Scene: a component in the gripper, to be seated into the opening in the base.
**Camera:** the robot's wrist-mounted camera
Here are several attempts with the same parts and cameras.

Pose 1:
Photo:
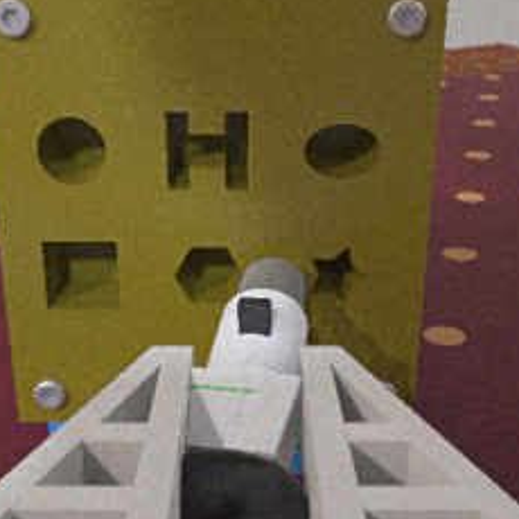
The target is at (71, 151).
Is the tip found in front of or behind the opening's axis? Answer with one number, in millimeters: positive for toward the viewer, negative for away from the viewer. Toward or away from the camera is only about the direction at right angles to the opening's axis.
-12.2

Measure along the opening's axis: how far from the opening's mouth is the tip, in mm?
3.4 mm

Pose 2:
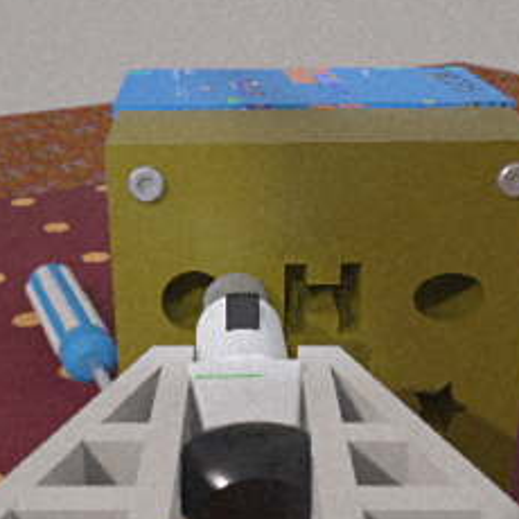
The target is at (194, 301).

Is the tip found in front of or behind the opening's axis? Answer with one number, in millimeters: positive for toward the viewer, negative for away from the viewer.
+0.1

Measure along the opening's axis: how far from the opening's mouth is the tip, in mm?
0.7 mm

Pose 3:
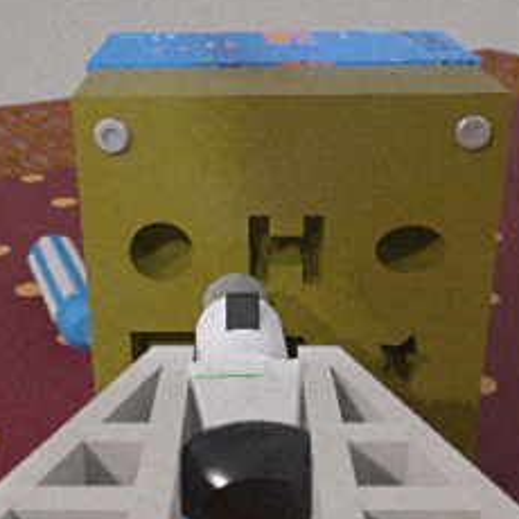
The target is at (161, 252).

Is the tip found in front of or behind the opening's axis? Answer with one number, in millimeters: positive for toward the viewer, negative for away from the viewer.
-4.0

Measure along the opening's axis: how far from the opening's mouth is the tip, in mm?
7.3 mm

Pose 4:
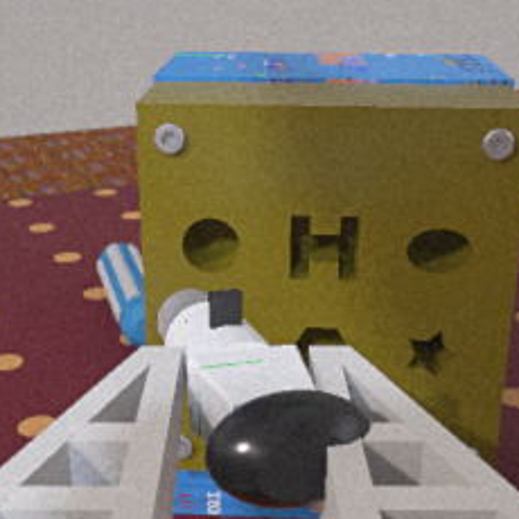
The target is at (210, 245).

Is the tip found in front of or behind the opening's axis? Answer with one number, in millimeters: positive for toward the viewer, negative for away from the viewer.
-3.9

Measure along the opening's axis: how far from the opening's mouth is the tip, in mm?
22.4 mm

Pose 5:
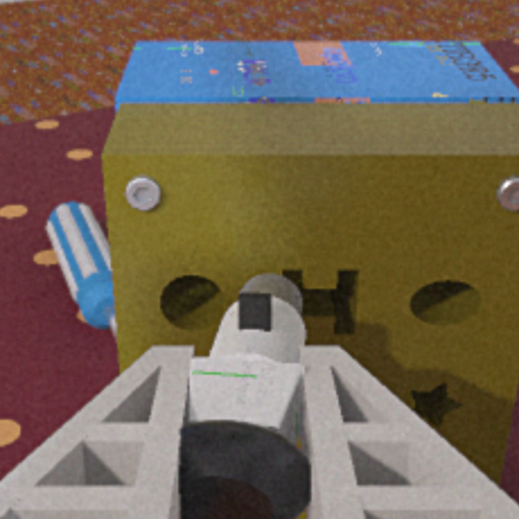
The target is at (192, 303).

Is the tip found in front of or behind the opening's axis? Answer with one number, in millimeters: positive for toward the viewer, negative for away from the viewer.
+1.9

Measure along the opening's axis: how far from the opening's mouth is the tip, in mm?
2.3 mm

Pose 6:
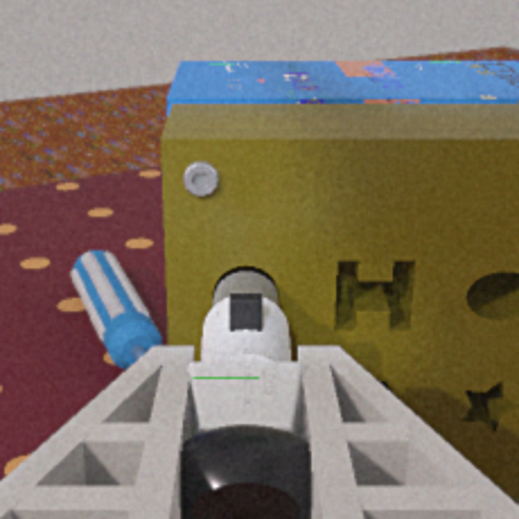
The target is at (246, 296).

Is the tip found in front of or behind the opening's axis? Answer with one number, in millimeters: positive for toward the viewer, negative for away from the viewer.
-0.1

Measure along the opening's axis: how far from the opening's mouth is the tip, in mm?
1.2 mm

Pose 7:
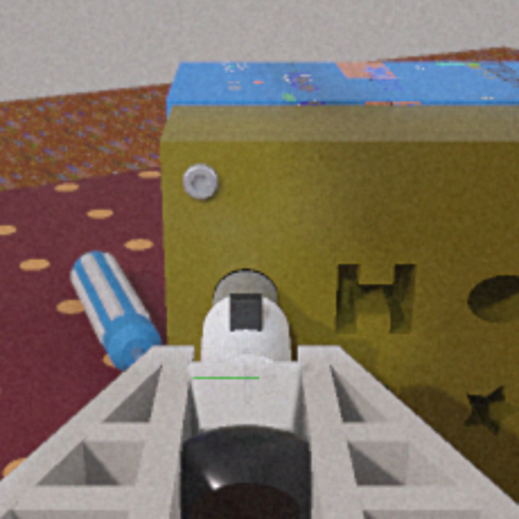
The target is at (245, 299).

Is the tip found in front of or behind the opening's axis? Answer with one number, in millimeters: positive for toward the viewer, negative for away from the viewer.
0.0

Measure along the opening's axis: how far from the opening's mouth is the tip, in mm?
0.1 mm

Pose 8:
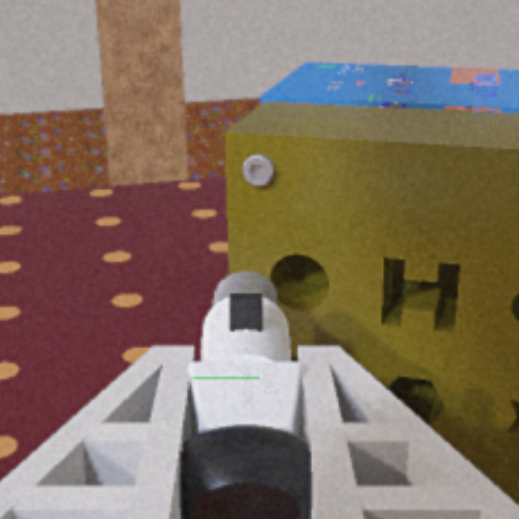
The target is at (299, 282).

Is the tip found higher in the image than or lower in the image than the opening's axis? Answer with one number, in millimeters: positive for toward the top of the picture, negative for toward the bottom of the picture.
+2.2

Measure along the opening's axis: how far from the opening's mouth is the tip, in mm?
13.2 mm
